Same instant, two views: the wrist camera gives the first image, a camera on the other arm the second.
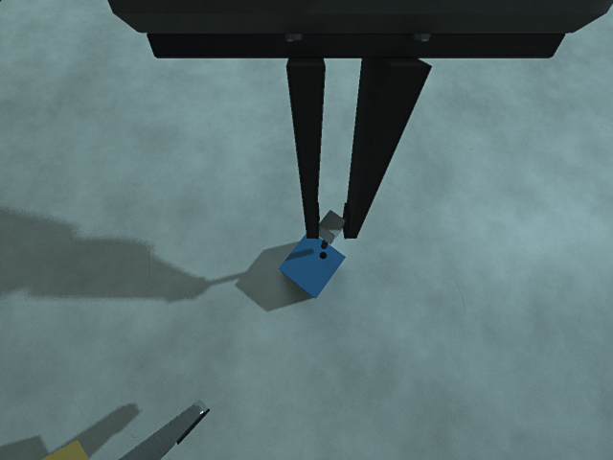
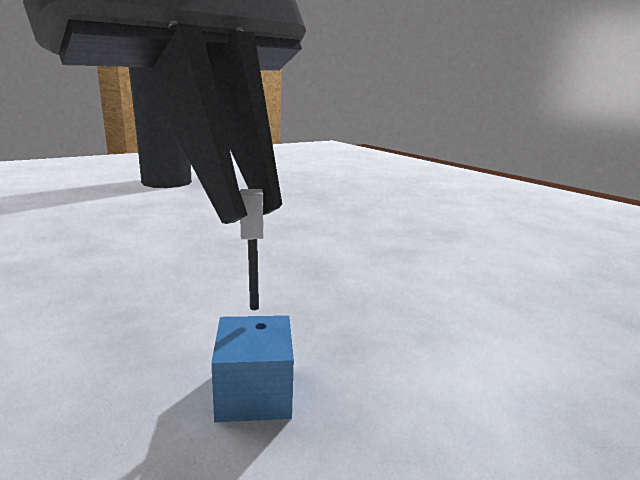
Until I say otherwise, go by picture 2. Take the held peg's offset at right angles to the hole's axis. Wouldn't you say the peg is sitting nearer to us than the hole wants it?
No
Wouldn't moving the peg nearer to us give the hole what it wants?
Yes
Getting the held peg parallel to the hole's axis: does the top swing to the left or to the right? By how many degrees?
Right, 1.0 degrees
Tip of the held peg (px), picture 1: (324,246)
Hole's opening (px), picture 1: (323,255)
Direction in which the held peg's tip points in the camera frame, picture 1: [0.00, 0.26, 0.96]
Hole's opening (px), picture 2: (260,326)
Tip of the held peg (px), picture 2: (254,308)
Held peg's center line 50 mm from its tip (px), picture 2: (251,218)
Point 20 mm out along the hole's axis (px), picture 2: (260,292)
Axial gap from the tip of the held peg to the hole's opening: 8.1 mm
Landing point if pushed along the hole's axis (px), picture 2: (254,321)
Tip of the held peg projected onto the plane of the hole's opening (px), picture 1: (323,248)
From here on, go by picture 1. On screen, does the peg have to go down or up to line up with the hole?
Down
